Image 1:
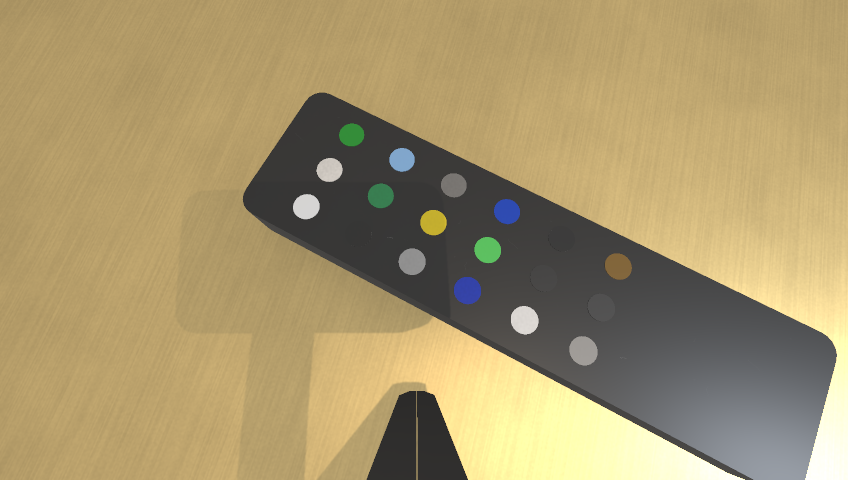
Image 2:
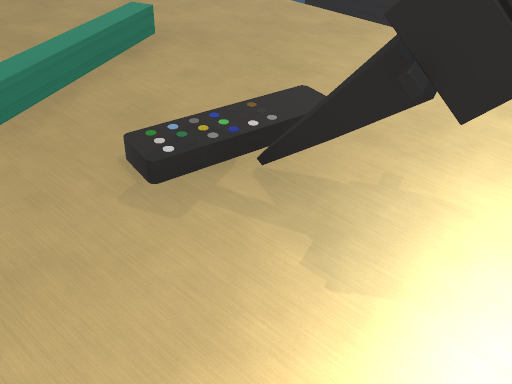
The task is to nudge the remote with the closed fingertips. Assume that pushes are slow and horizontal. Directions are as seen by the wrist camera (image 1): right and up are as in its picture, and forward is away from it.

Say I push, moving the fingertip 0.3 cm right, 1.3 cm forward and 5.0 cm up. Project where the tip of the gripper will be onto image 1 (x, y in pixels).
(427, 208)

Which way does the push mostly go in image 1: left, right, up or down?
up

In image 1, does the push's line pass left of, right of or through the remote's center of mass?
Left of it

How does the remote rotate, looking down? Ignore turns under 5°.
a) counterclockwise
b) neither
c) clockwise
c

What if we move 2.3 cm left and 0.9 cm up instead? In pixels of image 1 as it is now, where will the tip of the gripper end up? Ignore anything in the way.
(328, 364)

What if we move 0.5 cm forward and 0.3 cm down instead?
(417, 399)

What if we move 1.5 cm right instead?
(474, 396)

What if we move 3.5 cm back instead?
(413, 468)
